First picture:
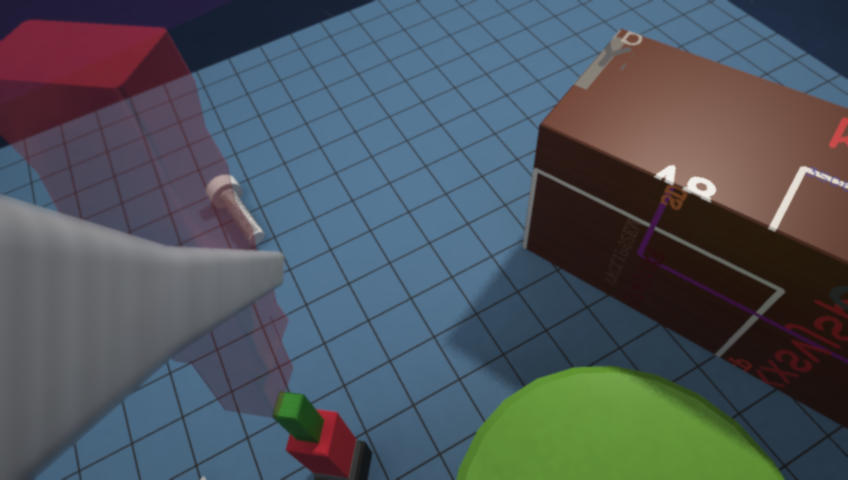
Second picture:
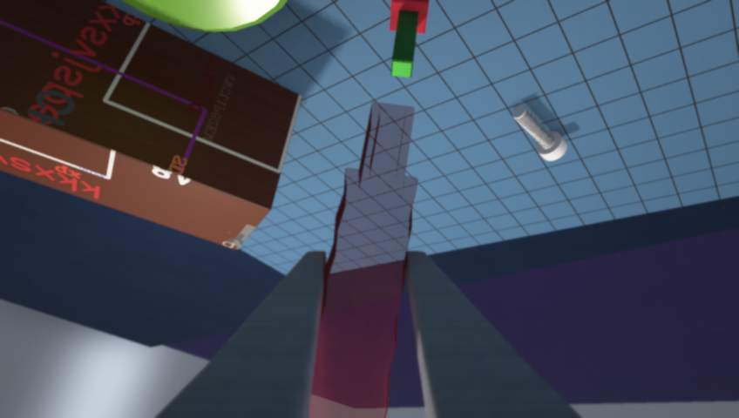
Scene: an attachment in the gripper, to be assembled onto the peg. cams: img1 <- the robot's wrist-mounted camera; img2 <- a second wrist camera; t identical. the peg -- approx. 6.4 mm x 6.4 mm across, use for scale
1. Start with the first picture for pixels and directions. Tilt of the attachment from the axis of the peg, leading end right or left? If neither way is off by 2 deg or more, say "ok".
left
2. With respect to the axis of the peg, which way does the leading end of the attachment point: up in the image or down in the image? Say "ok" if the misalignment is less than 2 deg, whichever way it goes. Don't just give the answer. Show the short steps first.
Leading end at (259, 388)
50 mm back along its center line: (173, 235)
If it were straight, that would be at (143, 270)
The difference has a component of 37.4 px up in the image
At about 6.48 px/mm, that's 37.4 / 6.48 = 5.8 mm
Its rear end leans asin(5.8 / 50) = 7° that way, so its leading end points down in the image
Answer: down
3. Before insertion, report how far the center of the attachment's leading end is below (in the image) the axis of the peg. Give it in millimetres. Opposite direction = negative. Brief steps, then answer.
Leading end at (259, 388), peg at (287, 405)
Gap along the axis ≈ 21.4 mm
Pushed straight on, it lands at (287, 416)
Its miss has a component of 11.7 px down in the image
Scale that way ≈ 4.23 px/mm
Offset = 11.7 / 4.23 = 2.8 mm
Answer: 2.8
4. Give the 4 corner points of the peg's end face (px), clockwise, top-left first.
(279, 392), (301, 395), (295, 417), (273, 415)
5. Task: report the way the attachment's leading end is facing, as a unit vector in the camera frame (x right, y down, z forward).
[0.03, 0.65, 0.76]
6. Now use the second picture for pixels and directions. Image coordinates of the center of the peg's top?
(401, 69)
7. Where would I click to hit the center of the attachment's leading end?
(392, 116)
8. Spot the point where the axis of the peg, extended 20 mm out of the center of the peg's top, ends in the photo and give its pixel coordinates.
(395, 119)
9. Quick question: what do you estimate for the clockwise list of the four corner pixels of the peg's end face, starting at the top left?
(393, 61), (411, 63), (410, 77), (392, 75)
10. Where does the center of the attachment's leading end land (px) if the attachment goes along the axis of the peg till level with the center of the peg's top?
(399, 62)
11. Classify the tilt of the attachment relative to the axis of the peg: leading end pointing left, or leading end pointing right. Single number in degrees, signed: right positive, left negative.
2
